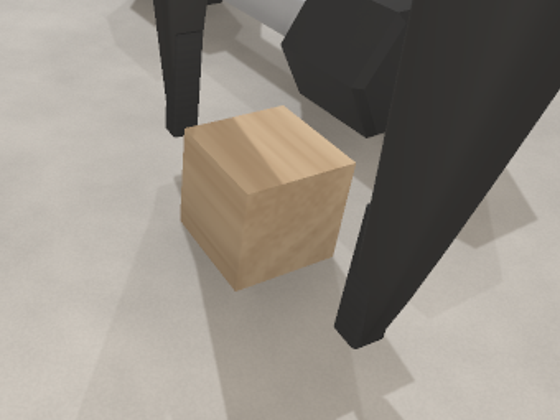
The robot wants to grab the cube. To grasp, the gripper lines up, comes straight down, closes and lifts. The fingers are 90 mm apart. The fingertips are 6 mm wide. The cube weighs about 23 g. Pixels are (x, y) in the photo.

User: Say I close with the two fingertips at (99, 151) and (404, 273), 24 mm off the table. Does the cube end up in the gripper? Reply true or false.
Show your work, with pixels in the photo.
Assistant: Way in: clear.
The fingers overlap it by 10 mm from their tips.
They meet a corner or a slope.
That's too steep for friction to hold.
Answer: false
